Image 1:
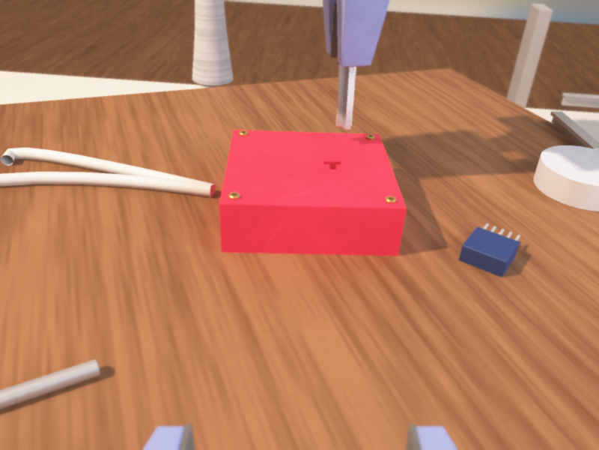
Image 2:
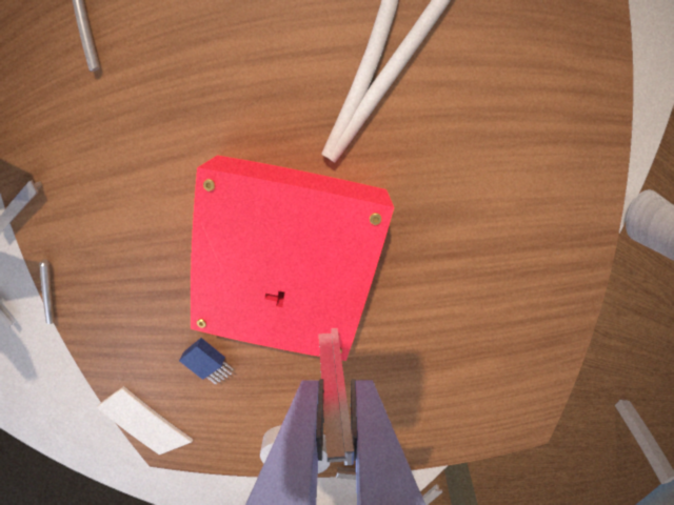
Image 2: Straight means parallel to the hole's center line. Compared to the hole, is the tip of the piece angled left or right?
Left.
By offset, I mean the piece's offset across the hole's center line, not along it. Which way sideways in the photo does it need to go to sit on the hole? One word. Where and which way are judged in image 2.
left
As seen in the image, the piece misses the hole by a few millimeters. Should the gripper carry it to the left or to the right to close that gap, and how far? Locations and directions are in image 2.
To the left, 24 mm
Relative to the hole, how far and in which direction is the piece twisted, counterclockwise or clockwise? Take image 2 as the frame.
It's twisted 13° counterclockwise.
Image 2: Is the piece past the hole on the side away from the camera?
Yes
